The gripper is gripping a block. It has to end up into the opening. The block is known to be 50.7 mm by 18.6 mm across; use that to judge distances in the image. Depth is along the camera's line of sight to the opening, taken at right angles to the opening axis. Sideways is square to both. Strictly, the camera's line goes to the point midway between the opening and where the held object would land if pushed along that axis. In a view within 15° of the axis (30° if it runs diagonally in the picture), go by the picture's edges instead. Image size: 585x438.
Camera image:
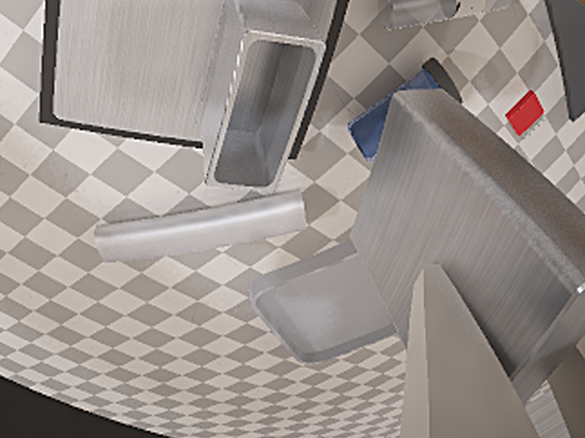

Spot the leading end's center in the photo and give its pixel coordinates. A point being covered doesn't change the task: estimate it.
(396, 169)

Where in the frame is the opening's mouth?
(262, 121)

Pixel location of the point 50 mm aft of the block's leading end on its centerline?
(487, 291)

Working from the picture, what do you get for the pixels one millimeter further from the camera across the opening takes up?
2.7

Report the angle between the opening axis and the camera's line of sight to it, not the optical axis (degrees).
35 degrees

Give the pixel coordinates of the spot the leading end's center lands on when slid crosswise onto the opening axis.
(273, 165)

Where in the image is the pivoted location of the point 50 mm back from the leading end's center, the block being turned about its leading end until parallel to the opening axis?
(464, 308)

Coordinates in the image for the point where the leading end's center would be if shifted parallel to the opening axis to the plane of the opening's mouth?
(373, 127)

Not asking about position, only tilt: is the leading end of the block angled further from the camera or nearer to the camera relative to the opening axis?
further

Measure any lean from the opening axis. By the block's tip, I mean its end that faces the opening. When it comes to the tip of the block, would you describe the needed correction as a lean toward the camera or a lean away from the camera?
Toward

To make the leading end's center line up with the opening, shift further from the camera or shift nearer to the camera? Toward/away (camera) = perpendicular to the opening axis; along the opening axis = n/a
nearer

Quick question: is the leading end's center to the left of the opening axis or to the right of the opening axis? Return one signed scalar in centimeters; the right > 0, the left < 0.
3.1

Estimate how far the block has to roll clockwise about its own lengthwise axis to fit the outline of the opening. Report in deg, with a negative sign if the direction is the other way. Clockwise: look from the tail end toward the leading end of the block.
6

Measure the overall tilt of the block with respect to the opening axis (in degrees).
7 degrees
